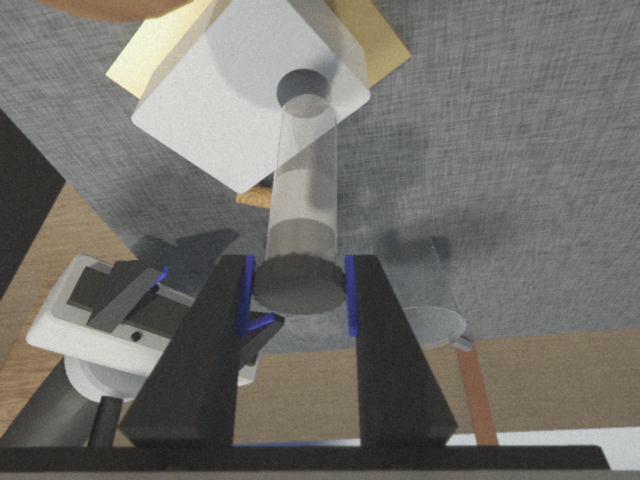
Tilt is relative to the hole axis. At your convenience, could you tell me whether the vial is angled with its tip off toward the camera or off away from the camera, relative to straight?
Toward

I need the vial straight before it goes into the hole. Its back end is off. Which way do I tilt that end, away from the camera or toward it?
Toward the camera.

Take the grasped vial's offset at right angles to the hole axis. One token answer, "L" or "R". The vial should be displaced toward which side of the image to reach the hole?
L
